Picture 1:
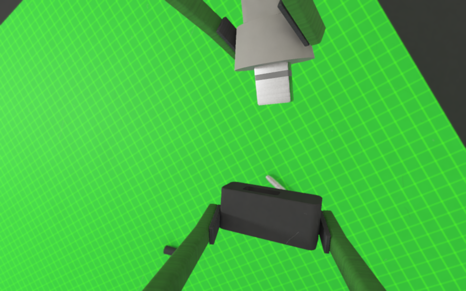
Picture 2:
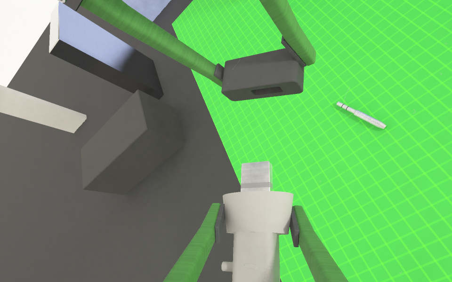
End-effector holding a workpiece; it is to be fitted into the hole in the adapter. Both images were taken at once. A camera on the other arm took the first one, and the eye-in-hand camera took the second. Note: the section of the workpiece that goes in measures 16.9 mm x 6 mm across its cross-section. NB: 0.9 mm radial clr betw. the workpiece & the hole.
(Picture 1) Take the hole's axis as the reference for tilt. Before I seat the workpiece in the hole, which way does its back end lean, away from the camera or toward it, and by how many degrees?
Toward the camera, by 4 degrees.
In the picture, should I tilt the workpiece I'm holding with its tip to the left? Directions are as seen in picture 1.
Yes
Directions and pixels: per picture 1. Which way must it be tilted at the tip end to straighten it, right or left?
left
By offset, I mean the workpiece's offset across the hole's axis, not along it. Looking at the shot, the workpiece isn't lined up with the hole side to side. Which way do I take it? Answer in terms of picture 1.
Left
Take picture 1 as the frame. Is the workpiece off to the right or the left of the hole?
It's off to the right.
